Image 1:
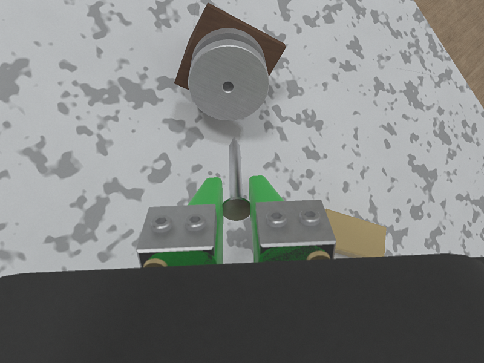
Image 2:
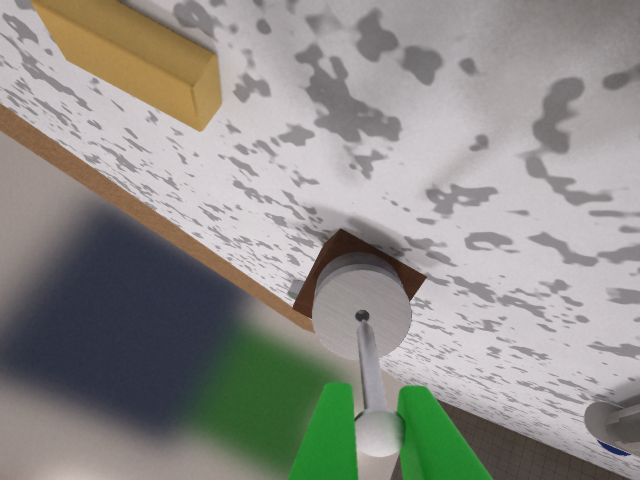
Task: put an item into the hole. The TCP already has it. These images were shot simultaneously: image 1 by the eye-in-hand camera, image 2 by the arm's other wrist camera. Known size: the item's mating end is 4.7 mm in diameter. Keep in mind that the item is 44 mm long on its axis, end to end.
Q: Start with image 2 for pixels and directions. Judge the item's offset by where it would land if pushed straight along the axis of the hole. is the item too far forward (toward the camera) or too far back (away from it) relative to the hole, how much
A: too far forward, 11 mm
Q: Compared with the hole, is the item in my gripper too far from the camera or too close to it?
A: It's too close to the camera.
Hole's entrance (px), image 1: (228, 87)
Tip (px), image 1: (234, 137)
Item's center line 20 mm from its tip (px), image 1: (235, 166)
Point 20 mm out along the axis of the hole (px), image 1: (228, 108)
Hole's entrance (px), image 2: (362, 316)
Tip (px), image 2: (363, 320)
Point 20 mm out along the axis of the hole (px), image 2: (366, 345)
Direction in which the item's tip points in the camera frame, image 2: [0.05, -0.26, 0.96]
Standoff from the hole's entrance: 25 mm
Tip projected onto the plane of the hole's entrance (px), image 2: (358, 287)
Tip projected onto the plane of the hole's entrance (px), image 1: (233, 108)
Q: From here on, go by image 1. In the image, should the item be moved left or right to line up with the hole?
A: Left
